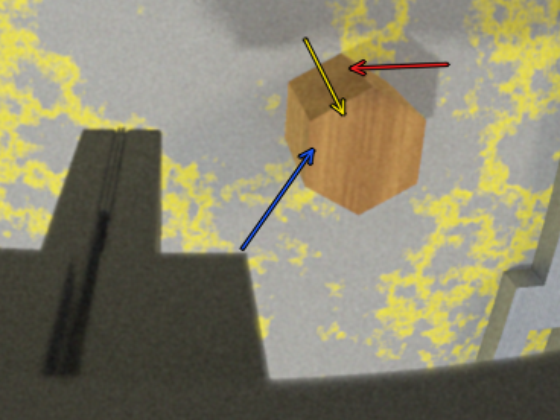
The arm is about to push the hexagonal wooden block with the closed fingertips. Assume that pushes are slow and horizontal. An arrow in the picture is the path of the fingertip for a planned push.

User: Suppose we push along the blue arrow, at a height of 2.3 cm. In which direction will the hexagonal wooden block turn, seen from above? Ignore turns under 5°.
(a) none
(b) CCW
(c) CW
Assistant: c
